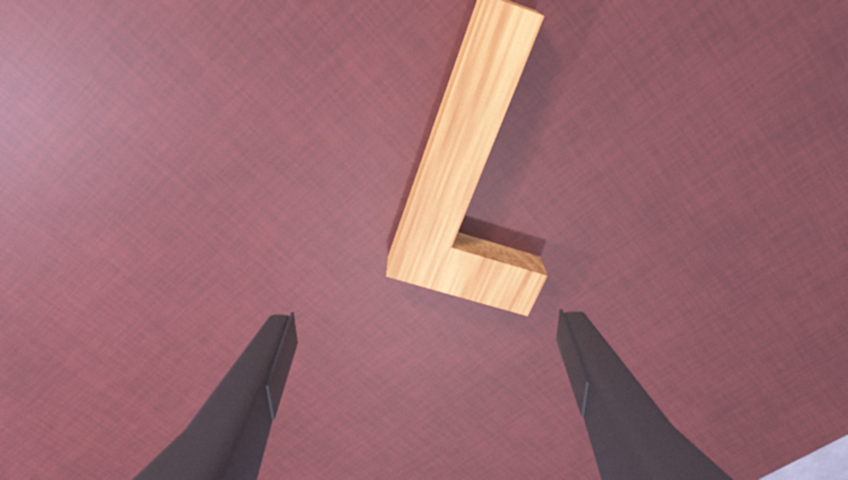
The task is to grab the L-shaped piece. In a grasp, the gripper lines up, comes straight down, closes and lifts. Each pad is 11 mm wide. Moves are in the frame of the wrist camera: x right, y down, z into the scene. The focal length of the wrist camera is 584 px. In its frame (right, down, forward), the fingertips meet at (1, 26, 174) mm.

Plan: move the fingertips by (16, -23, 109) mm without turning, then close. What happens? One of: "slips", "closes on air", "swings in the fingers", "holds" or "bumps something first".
holds

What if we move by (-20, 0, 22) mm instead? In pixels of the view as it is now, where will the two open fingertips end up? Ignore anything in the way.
(251, 317) and (484, 315)

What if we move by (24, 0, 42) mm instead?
(384, 310) and (595, 308)

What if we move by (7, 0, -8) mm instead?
(312, 331) and (586, 328)

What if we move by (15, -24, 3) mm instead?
(348, 245) and (605, 242)

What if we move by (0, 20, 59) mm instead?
(328, 355) and (523, 353)

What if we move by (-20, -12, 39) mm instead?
(264, 278) and (478, 275)

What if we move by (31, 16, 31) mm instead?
(404, 360) and (626, 357)

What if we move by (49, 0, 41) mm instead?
(454, 310) and (665, 308)
